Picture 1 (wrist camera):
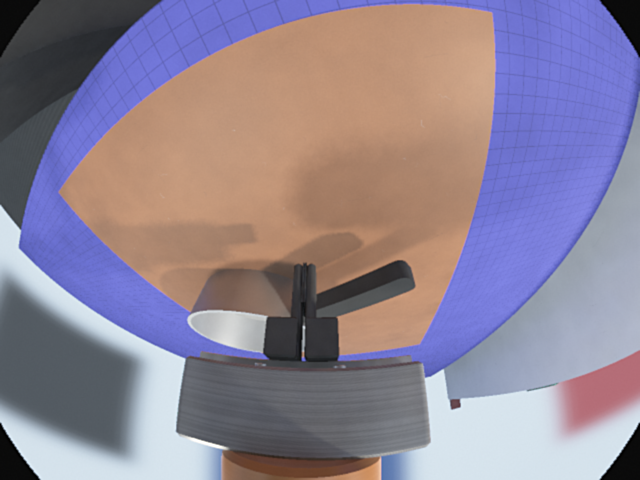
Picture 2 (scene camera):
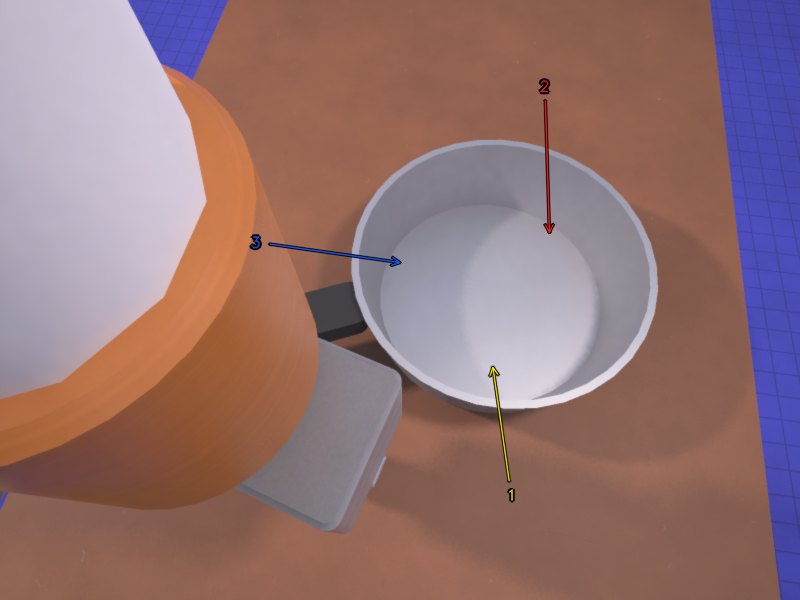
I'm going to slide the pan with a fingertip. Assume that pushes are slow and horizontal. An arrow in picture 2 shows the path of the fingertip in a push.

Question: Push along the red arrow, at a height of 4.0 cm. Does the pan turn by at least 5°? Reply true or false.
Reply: true
